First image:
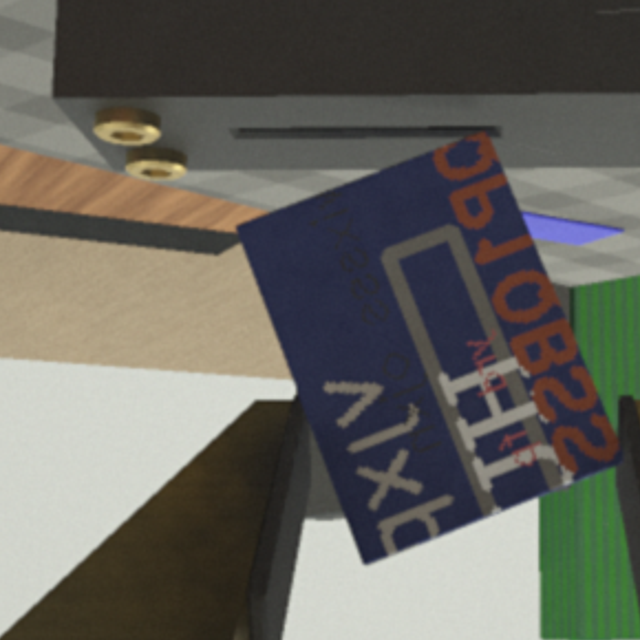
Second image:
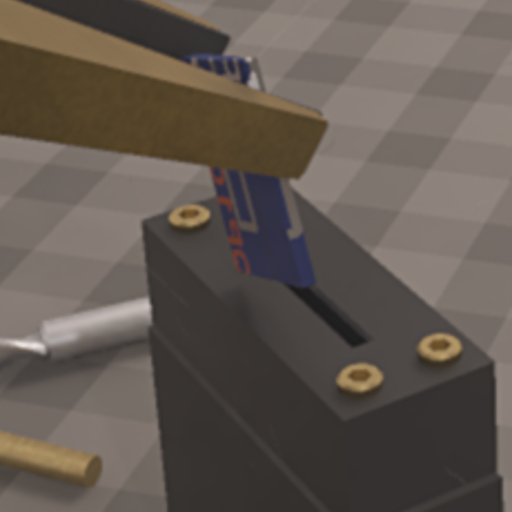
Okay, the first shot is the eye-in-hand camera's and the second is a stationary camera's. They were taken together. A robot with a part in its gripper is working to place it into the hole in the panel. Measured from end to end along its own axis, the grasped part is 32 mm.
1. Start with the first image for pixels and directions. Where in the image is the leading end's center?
[361, 180]
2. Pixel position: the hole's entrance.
[366, 132]
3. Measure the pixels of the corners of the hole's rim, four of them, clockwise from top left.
[235, 129], [495, 127], [495, 135], [239, 137]
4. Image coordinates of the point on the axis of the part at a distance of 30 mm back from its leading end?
[486, 492]
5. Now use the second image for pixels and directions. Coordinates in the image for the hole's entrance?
[318, 303]
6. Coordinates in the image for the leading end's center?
[275, 277]
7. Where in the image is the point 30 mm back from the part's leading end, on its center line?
[220, 71]
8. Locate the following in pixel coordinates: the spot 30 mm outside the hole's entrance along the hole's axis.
[306, 116]
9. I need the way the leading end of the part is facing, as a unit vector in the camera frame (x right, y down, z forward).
[0.23, 0.96, 0.14]
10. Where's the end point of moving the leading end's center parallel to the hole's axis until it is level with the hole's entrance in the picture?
[278, 316]
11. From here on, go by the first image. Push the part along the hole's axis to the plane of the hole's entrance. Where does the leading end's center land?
[362, 112]
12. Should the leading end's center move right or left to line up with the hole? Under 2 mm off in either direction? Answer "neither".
neither
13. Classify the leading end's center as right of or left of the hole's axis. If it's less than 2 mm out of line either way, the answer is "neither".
neither
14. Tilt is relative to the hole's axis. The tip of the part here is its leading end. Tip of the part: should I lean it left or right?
Right.
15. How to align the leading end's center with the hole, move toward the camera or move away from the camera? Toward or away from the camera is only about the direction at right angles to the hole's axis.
Away
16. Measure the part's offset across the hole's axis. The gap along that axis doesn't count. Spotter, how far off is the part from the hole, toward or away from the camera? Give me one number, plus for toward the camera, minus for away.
+6.2 mm
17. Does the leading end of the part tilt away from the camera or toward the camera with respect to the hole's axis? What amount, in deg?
Away, 3°
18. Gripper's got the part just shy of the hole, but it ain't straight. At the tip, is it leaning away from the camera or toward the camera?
Away
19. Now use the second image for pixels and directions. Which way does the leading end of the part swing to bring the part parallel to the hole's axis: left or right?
Left
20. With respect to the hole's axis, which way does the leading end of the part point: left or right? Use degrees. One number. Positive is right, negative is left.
+10
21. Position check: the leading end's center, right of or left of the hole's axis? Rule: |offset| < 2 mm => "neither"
Left
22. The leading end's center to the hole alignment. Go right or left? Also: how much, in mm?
Right, 5.7 mm
